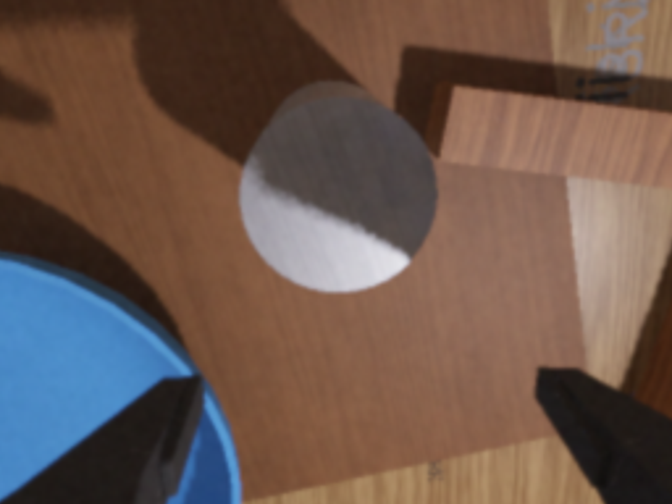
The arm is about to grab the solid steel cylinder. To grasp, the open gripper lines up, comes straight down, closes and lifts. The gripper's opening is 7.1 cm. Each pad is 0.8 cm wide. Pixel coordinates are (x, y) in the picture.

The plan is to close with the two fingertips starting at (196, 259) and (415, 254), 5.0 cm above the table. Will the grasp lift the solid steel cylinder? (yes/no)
no
